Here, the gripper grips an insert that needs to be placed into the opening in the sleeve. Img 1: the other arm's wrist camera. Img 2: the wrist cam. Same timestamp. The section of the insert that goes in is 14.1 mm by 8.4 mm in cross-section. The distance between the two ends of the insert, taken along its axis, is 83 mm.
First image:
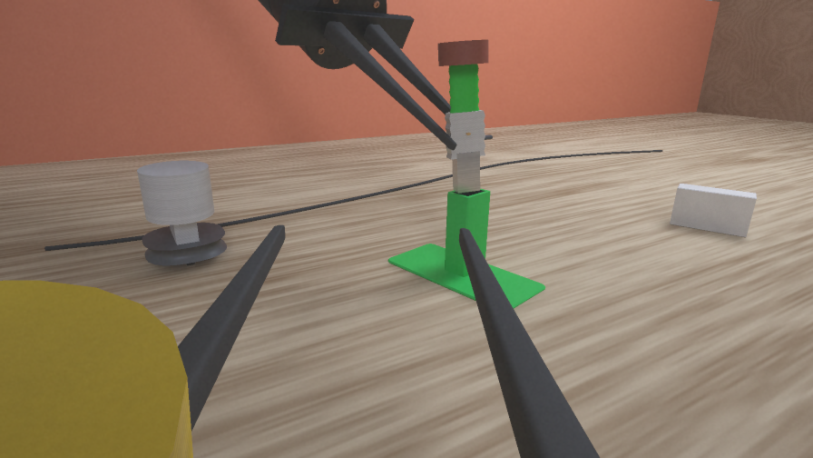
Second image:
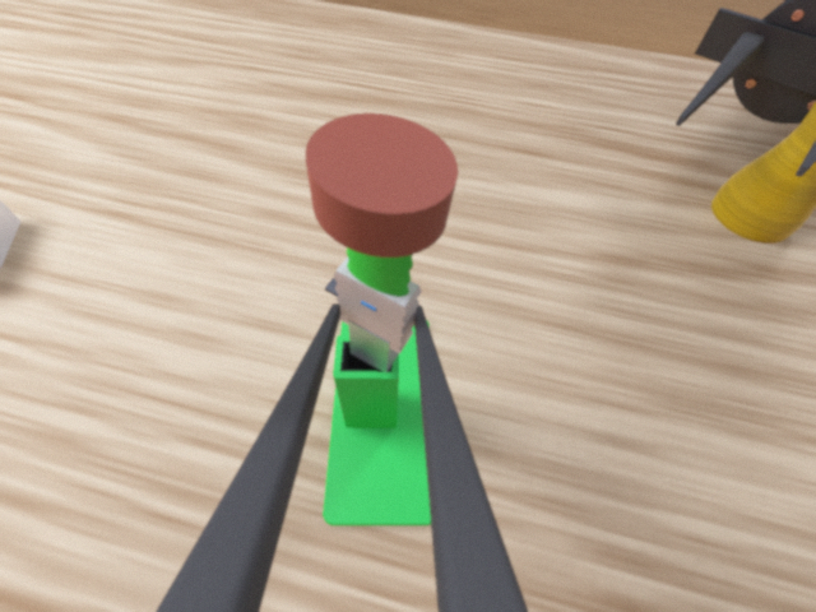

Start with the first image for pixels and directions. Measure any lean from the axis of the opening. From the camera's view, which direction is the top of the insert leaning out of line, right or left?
Left
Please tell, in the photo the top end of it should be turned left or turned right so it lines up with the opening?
right
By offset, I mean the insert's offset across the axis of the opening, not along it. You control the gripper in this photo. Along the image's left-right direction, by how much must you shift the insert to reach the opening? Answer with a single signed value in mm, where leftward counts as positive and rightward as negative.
-1.6 mm
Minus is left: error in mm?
-1.6 mm
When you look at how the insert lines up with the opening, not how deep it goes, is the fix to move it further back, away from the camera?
Yes
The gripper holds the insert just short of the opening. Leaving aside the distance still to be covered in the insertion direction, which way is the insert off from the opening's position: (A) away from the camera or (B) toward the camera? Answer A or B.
B
